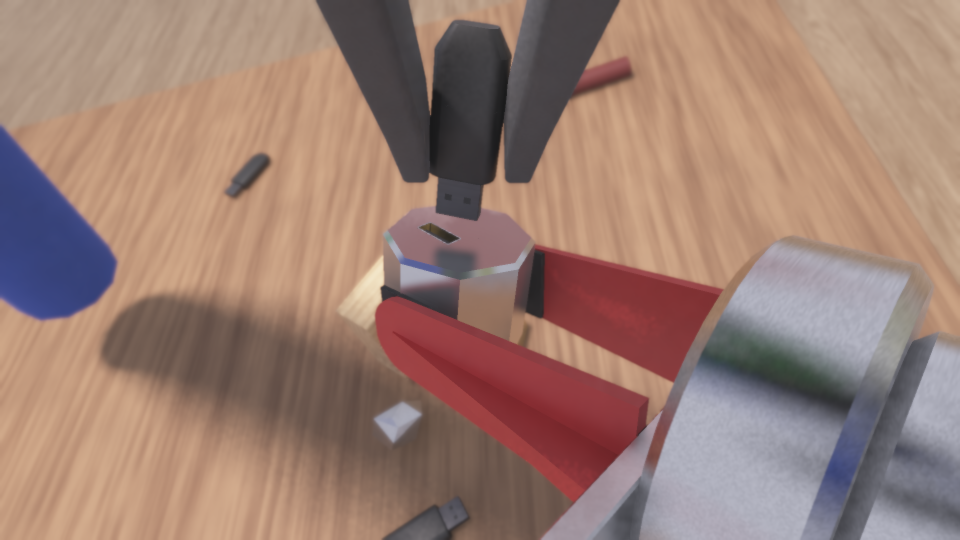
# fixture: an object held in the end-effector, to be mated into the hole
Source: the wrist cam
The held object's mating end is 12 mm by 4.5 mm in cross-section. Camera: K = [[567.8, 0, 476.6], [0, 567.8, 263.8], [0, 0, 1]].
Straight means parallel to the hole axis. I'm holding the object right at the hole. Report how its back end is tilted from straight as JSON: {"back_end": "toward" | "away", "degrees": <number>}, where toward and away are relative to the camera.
{"back_end": "toward", "degrees": 2}
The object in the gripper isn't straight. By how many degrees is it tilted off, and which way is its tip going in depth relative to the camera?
2°, tip away from the camera
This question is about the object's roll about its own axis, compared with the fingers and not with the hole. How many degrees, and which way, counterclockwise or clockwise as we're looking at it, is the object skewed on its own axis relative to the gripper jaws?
14 degrees clockwise
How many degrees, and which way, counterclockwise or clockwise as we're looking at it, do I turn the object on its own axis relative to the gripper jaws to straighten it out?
14 degrees counterclockwise
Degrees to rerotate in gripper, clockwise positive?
-14°
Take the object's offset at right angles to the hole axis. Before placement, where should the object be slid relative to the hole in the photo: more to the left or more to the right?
It should be slid more to the left.
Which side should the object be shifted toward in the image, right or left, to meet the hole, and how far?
Left, 5.0 mm
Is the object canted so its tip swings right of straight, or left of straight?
Left
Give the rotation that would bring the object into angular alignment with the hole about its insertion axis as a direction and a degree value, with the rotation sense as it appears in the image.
clockwise 31 deg
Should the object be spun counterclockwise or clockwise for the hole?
Clockwise
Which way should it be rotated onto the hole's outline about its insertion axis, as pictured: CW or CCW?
CW
